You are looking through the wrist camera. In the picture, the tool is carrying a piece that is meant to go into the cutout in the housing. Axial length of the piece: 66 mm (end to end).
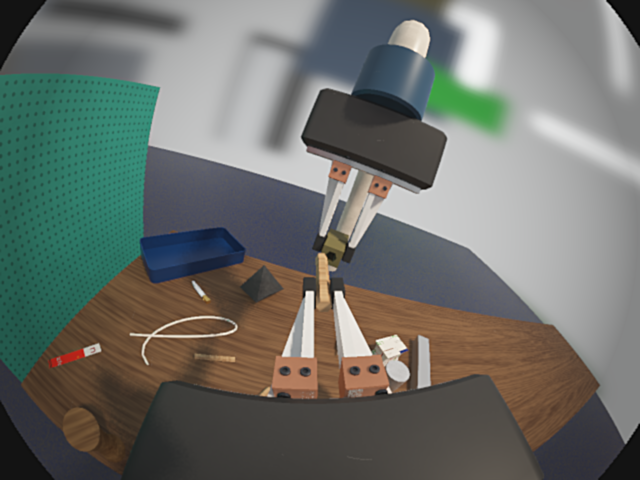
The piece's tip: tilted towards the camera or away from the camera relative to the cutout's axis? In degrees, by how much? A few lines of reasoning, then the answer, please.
Tip at (321, 257)
50 mm back along its center line: (323, 291)
If it were straight, that would be at (308, 286)
The difference has a component of 0.2 px away from the camera
At about 1.27 px/mm, that's 0.2 / 1.27 = 0.2 mm
Its rear end leans asin(0.2 / 50) = 0° that way
So: 0 degrees
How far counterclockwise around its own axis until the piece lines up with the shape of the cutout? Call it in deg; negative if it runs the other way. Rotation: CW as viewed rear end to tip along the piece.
-17
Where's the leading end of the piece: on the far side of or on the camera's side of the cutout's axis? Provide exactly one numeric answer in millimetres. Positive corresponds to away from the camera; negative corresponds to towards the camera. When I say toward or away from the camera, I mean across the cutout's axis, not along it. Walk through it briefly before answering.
Tip at (321, 257), cutout at (330, 256)
Gap along the axis ≈ 10.4 mm
Pushed straight in, it lands at (323, 253)
Its miss has a component of 0.2 px towards the camera
Scale that way ≈ 1.02 px/mm
Offset = 0.2 / 1.02 = 0.2 mm
So: -0.2
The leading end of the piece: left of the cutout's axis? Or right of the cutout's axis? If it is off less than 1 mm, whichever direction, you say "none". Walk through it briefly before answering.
Tip at (321, 257), cutout at (330, 256)
Gap along the axis ≈ 10.4 mm
Pushed straight in, it lands at (323, 253)
Its miss has a component of 8.3 px left
Scale that way ≈ 1.11 px/mm
Offset = 8.3 / 1.11 = 7.5 mm
So: Left
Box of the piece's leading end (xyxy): [316, 253, 326, 262]
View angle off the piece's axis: 27 degrees
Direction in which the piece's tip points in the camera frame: [-0.05, -0.36, 0.93]
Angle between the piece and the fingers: 0 degrees
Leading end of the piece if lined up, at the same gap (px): (329, 261)
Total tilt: 12 degrees
